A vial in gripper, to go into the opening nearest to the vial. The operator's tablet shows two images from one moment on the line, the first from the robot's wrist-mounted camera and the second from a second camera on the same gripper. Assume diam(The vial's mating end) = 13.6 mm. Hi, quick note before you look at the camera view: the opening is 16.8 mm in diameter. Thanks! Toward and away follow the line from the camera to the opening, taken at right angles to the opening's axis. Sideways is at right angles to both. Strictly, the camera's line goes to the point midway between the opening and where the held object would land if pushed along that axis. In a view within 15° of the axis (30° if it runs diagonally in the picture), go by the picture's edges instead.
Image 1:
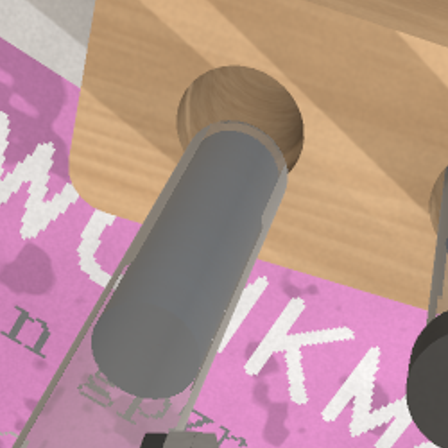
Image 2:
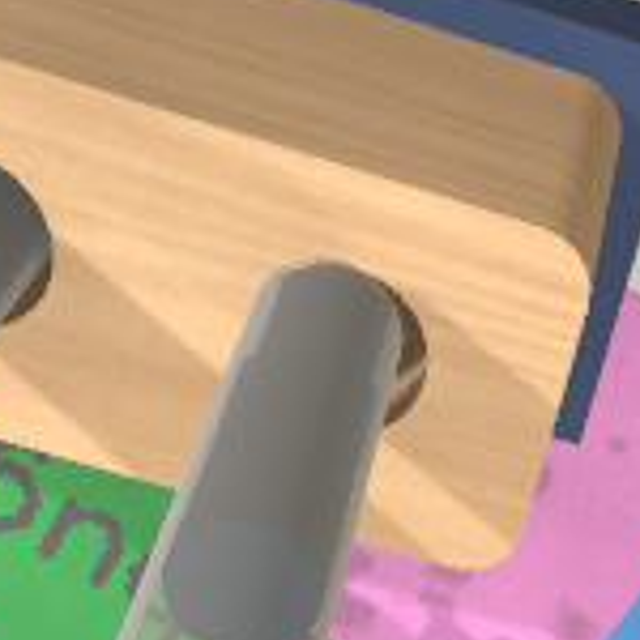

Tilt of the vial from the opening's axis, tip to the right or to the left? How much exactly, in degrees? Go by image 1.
Right, 2.1°
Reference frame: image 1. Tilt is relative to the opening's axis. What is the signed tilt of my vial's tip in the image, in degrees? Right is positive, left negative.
2.1°
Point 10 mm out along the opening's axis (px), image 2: (318, 397)
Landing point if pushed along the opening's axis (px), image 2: (334, 312)
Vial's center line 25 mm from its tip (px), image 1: (195, 252)
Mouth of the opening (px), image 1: (240, 129)
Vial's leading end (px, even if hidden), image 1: (237, 168)
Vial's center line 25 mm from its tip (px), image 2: (288, 447)
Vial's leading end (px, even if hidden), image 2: (327, 327)
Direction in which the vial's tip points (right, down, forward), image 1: [0.09, -0.60, 0.79]
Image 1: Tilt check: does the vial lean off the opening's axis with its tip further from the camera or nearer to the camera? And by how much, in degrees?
Nearer, 1.3°
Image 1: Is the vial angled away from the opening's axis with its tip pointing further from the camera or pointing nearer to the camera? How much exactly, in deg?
Nearer, 1.3°
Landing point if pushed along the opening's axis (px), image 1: (241, 157)
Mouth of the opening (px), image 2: (337, 352)
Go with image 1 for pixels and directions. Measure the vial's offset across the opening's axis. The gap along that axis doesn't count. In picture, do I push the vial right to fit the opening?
No
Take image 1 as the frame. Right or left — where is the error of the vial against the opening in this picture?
Right
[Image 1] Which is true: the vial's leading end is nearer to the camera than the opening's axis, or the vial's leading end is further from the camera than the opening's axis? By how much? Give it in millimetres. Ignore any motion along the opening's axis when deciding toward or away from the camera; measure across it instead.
Further, 3.5 mm
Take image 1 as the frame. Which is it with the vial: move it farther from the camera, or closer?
Move it closer to the camera, 3.5 mm.
